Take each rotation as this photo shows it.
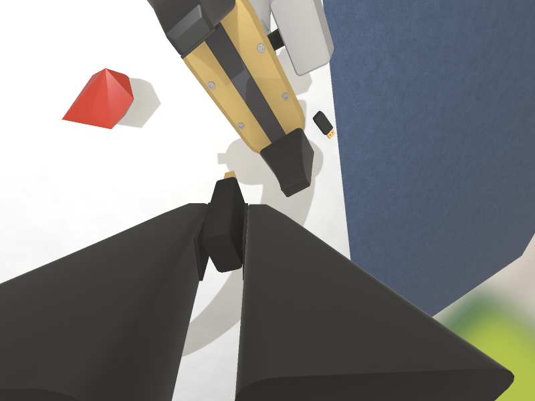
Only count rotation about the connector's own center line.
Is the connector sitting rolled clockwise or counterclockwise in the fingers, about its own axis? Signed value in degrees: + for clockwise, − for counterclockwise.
-16
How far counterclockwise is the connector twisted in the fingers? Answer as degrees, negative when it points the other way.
16
